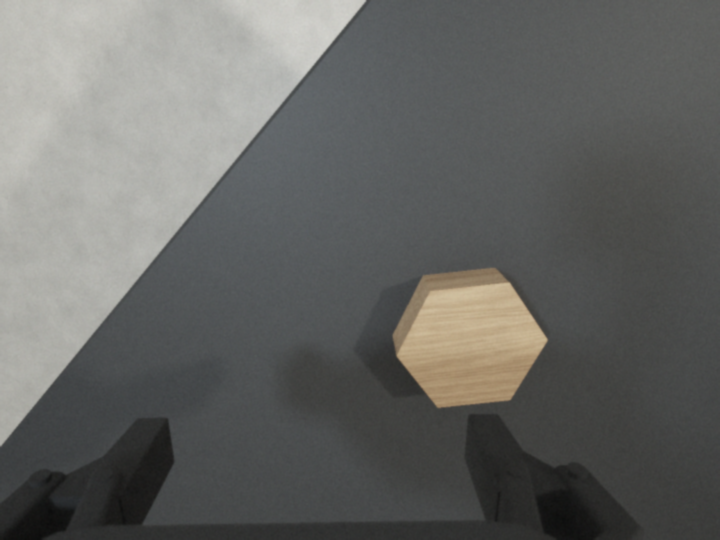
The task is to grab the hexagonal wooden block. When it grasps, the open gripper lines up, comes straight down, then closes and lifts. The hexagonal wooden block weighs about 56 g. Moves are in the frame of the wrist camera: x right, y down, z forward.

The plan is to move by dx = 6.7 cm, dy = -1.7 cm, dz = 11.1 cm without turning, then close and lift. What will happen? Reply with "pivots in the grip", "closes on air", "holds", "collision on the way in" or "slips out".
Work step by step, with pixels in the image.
Open fingertips: (377, 334) and (541, 333)
Their height above the table: 0.8 cm
Way in: clear.
The fingers overlap it by 1.6 cm from their tips.
Width at the pads: 7.6 cm
Once gripped, the pads press on it head-on.
Weight: about 56 g
Center of mass: (466, 337), 0.1 cm horizontally from the middle of where it's gripped
The pads can hold that.
Answer: holds
